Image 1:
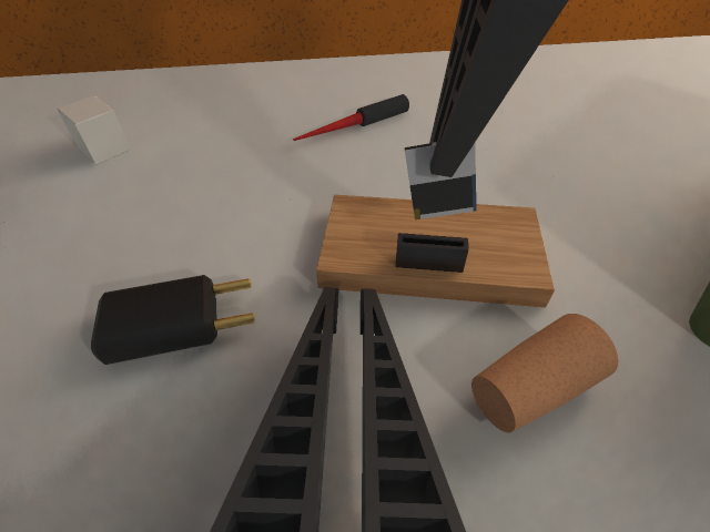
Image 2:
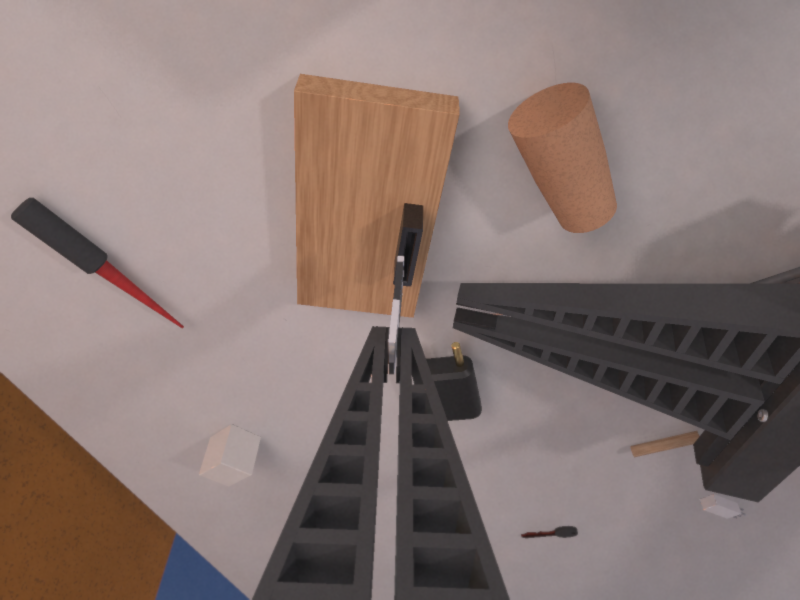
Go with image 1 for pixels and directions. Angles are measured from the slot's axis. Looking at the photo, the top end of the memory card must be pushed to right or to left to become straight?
right

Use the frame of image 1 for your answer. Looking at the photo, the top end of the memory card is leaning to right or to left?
left

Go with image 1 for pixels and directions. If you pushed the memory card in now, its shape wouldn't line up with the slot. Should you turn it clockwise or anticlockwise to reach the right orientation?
Turn it clockwise.

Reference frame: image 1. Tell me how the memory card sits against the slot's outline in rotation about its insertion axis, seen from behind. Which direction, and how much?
Counterclockwise, 6 degrees

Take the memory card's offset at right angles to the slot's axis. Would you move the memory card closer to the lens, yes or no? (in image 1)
Yes

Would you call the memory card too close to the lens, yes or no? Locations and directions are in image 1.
No

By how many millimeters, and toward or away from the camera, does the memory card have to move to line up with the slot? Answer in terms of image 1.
2.9 mm toward the camera.

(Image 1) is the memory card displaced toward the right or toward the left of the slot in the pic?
toward the right

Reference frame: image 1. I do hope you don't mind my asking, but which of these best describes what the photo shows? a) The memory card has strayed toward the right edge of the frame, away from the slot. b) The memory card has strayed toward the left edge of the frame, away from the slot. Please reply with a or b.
a

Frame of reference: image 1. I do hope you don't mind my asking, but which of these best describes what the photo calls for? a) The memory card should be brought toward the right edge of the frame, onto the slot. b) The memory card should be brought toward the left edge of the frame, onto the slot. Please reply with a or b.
b
